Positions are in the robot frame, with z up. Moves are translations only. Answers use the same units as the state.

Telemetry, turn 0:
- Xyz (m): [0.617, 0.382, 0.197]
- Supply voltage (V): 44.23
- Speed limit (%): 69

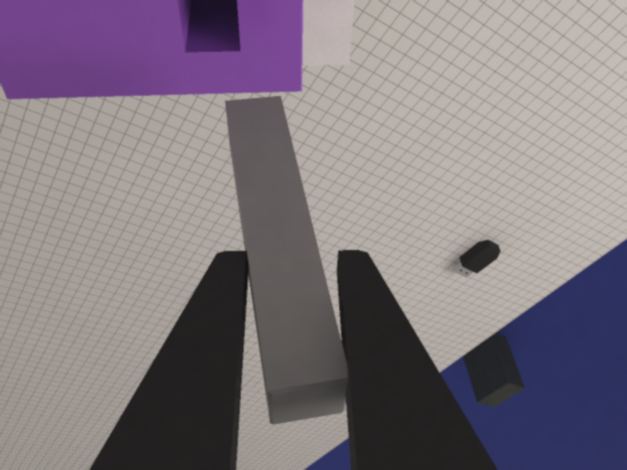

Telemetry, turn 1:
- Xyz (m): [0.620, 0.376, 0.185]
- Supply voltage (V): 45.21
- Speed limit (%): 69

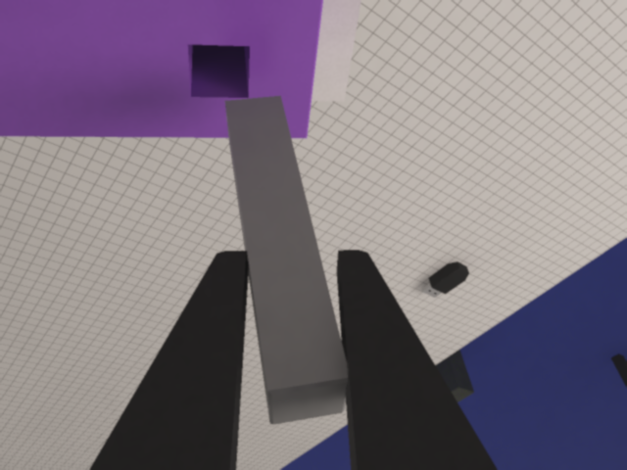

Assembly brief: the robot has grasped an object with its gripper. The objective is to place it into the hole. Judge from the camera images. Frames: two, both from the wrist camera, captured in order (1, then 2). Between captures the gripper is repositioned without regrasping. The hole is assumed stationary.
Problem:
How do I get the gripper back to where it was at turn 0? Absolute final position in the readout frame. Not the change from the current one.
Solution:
[0.617, 0.382, 0.197]
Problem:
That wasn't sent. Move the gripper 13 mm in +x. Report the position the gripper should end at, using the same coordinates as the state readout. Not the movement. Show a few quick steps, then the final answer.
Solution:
Now at [0.620, 0.376, 0.185]
Move by [0.013, 0.000, 0.000]
x: 0.620 + 0.013 = 0.633
y: 0.376 + 0.000 = 0.376
z: 0.185 + 0.000 = 0.185
Answer: [0.633, 0.376, 0.185]
